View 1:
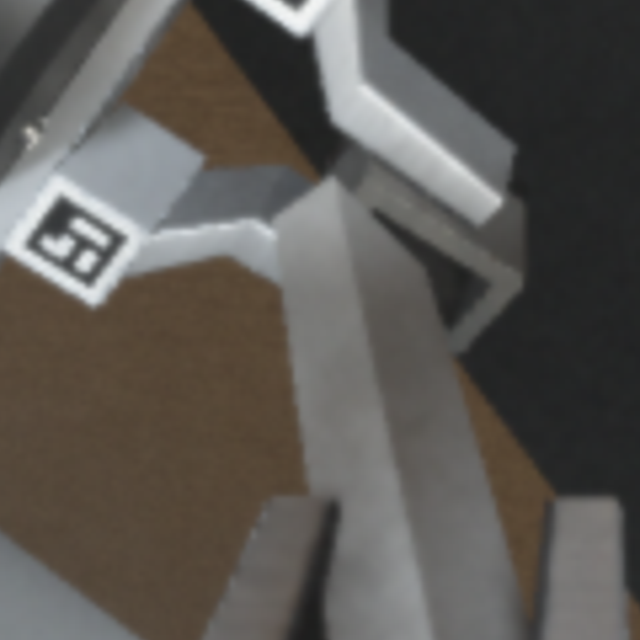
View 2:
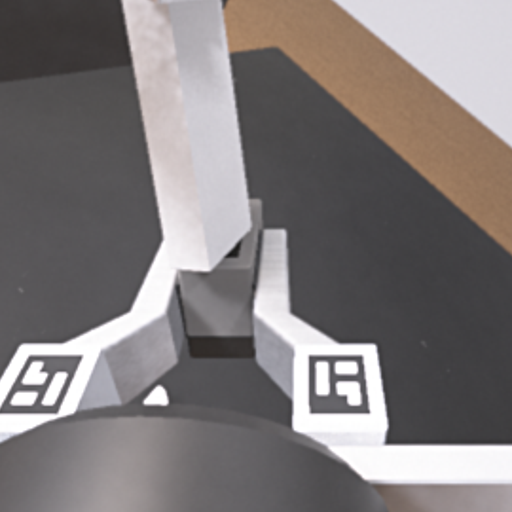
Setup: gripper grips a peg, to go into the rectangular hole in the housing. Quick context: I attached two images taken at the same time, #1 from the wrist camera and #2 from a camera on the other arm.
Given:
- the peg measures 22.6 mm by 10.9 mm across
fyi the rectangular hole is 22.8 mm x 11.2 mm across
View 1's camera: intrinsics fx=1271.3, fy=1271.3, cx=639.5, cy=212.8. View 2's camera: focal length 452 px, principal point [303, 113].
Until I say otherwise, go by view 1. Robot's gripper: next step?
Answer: Tilt the peg's rear end 13 deg left, pivoting on its tip. Twist it 18 deg counterclockwise, as seen from its rear end. Shift the peg 10.2 mm right and 5.5 mm away from the camera. Then guide it straight in.
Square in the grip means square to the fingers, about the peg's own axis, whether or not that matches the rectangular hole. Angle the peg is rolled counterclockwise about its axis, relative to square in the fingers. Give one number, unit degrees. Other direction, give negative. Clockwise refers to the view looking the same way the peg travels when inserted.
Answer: 31
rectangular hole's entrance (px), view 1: [414, 272]
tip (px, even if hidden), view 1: [350, 241]
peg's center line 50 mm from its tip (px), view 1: [401, 472]
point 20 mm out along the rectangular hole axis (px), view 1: [404, 349]
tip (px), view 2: [214, 248]
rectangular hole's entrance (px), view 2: [223, 228]
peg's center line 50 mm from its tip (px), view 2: [184, 53]
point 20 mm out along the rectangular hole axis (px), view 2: [218, 167]
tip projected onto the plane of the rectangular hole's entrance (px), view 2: [214, 257]
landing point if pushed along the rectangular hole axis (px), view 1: [352, 232]
